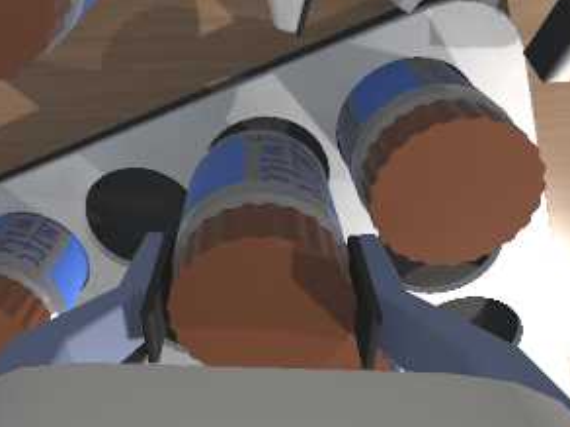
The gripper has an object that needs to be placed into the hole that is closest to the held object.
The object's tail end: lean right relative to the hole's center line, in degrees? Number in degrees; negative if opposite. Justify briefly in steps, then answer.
Leading end at (257, 191)
50 mm back along its center line: (261, 311)
If it were straight, that would be at (255, 312)
The difference has a component of 5.1 px right
At about 5.28 px/mm, that's 5.1 / 5.28 = 1.0 mm
Its tail end leans asin(1.0 / 50) = 1° that way, so its leading end points left
Final answer: 1
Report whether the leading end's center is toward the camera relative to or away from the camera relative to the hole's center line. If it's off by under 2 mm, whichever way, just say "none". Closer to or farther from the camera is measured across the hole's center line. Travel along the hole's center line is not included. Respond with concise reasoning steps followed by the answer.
Leading end at (257, 191), hole at (264, 178)
Gap along the axis ≈ 15.5 mm
Pushed straight in, it lands at (258, 167)
Its miss has a component of 10.5 px toward the camera
Scale that way ≈ 2.99 px/mm
Offset = 10.5 / 2.99 = 3.5 mm
Final answer: Toward
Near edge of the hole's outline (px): (264, 116)
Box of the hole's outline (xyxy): [200, 116, 329, 232]
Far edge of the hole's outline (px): (264, 232)
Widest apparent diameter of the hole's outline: 129 px
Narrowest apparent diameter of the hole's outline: 116 px
